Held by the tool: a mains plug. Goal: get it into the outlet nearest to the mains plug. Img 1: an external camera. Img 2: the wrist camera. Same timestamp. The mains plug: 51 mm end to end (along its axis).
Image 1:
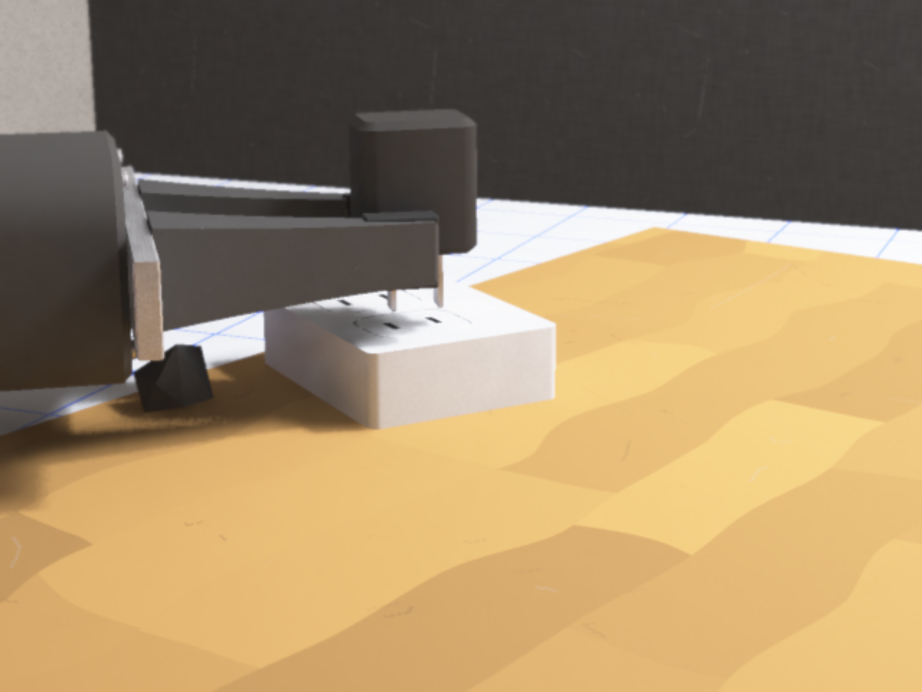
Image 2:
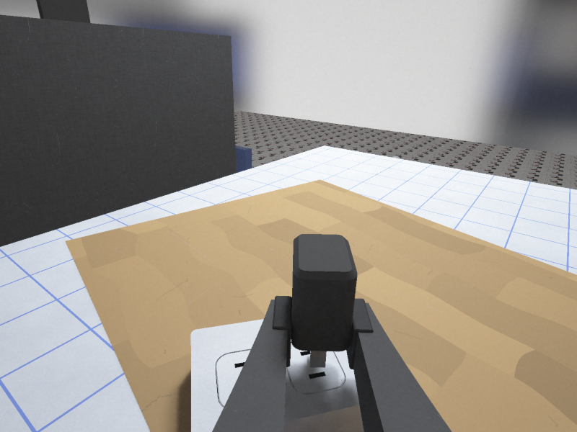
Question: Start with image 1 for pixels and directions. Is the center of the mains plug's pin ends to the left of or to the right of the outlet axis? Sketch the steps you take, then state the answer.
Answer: Tip at (415, 307), outlet at (412, 323)
Gap along the axis ≈ 4.6 mm
Pushed straight in, it lands at (415, 324)
Its miss has a component of 2.8 px right
Scale that way ≈ 3.74 px/mm
Offset = 2.8 / 3.74 = 0.7 mm
=> right
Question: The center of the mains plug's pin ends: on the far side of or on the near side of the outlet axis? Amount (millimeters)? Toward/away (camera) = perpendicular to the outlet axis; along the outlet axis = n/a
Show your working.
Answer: Image 1: tip at (415, 307), outlet at (412, 323)
Image 2: tip at (316, 354), outlet at (312, 363)
Let g be the gap along the axis, d the offset away from image 1's camera, and s the offset to the right in image 1
s ≈ 0.7 mm
In image 1 it looks 4.1 mm out along the axis: 0.97 g + 0.26 d = 4.1
In image 2 it looks 1.5 mm across the axis (right is positive): -0.99 d + 0.11 s = 1.5
Solving: g = 4.6 mm, d = -1.4 mm
=> 1.4 mm to the near side
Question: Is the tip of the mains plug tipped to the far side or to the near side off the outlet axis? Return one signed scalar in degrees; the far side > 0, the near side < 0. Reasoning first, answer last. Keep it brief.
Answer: If it were straight, the mains plug would be seen about 76° from end-on
It's seen about 76° from end-on
Its upper end leans 76 - 76 = 0°
=> 0
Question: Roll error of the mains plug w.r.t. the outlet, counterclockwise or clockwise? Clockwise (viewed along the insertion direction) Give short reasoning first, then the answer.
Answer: Across its tip, its midline runs from (389, 309) to (441, 305)
Matched to the outlet, that would run from (391, 311) to (438, 304)
So it's rolled about 16° clockwise
=> clockwise
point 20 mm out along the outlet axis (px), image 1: (411, 250)
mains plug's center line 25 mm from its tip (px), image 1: (413, 215)
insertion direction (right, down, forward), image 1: [0.00, 0.96, 0.26]
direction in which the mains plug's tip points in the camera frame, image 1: [0.01, 0.97, 0.26]
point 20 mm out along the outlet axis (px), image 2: (314, 327)
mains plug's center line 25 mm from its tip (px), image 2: (319, 308)
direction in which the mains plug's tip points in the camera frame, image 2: [-0.01, 0.91, 0.41]
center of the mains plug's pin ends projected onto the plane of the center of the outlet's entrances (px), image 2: (316, 362)
